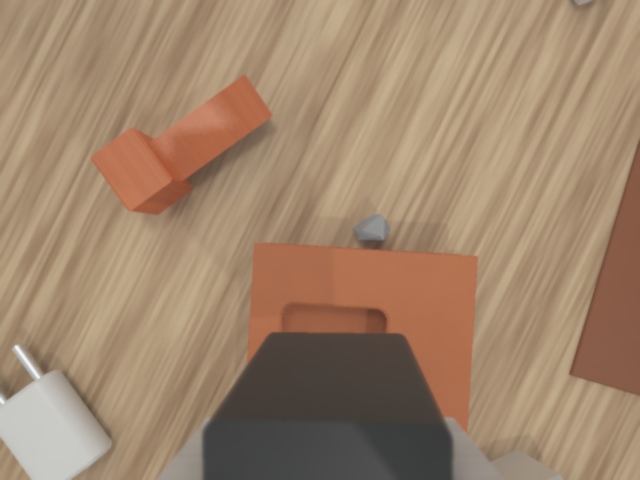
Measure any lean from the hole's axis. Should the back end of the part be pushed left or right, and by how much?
Right, 3°
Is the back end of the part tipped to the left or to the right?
left
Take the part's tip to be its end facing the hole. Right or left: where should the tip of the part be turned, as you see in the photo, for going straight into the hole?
left
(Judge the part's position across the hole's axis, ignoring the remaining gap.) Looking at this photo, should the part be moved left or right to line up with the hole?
It should be moved left.
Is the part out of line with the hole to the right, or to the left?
right
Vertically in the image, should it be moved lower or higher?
Lower
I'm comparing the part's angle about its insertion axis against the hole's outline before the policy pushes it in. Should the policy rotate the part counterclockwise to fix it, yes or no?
No.
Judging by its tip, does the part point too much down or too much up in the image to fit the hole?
up
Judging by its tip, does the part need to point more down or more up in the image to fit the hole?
down
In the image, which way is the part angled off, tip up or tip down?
Tip up
